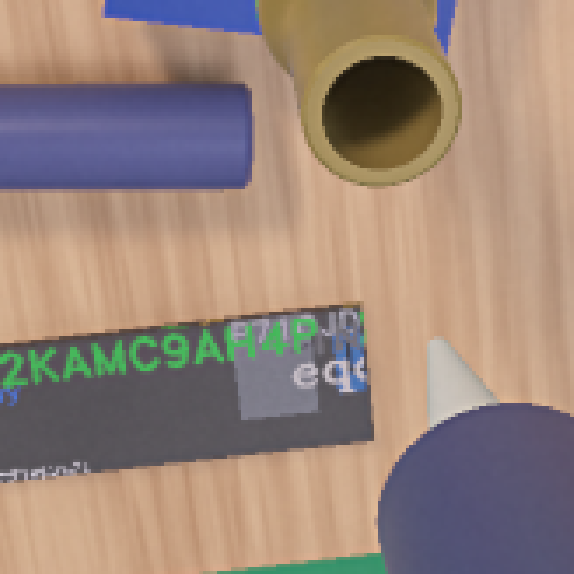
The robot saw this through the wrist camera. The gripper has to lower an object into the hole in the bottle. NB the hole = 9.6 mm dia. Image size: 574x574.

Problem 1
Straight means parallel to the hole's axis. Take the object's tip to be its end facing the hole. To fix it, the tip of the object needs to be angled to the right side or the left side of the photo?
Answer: It needs to be angled to the right side.
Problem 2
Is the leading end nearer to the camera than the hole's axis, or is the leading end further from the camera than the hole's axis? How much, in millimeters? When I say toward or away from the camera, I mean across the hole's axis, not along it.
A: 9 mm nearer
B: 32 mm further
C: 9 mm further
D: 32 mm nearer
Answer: C
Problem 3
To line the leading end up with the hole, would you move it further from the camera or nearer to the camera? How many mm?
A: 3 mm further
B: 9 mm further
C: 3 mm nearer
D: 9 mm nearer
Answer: D
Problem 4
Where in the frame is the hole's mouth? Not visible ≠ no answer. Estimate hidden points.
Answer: (382, 113)
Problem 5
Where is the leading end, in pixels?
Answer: (438, 348)
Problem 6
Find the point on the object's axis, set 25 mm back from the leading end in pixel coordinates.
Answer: (512, 539)
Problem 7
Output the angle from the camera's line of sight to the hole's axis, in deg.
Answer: 20°
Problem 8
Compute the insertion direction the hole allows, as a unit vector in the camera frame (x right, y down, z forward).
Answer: [0.00, -0.41, 0.91]
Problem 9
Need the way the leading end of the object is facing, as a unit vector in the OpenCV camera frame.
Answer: [-0.04, -0.41, 0.91]
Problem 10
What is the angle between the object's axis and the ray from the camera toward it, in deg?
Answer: 28°
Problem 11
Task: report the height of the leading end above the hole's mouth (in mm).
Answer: 23 mm
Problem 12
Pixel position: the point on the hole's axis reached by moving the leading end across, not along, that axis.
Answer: (418, 226)
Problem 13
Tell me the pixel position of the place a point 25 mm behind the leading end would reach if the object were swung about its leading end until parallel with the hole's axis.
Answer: (496, 539)
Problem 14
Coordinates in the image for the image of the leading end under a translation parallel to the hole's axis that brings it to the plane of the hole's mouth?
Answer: (399, 220)
